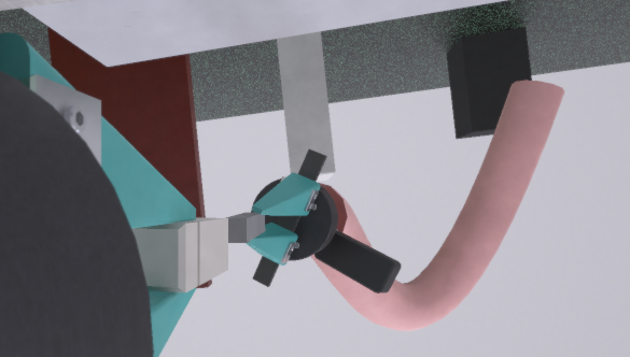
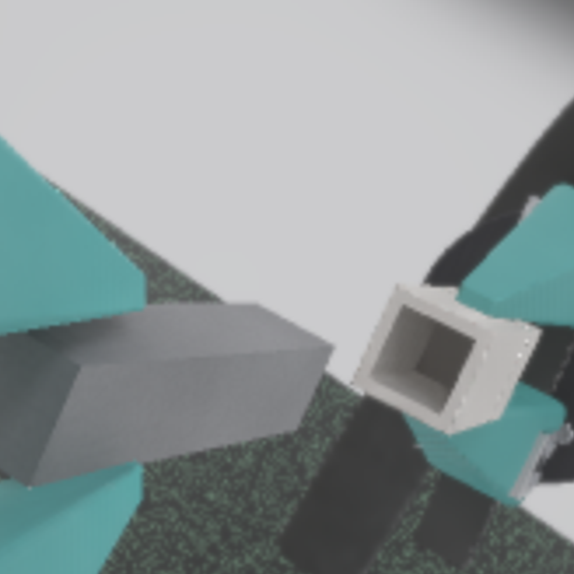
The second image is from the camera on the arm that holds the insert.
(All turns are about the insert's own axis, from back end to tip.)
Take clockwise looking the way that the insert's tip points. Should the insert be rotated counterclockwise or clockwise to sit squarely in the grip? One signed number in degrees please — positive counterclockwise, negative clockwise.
25
